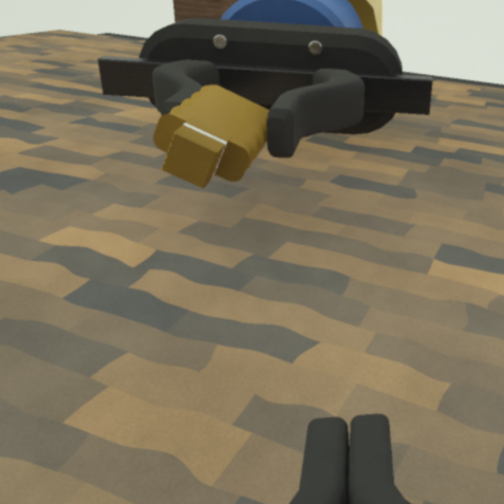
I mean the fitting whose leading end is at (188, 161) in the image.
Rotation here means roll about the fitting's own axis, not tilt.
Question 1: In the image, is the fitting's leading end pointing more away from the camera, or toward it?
toward

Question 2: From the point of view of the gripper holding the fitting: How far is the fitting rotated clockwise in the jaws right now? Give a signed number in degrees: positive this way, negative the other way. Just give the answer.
-23

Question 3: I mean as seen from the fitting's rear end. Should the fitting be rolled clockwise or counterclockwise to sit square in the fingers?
clockwise

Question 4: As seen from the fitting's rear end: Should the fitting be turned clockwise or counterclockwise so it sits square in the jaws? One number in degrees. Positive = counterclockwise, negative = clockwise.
-23

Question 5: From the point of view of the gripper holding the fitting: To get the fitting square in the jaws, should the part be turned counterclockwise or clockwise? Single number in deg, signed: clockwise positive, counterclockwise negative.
23
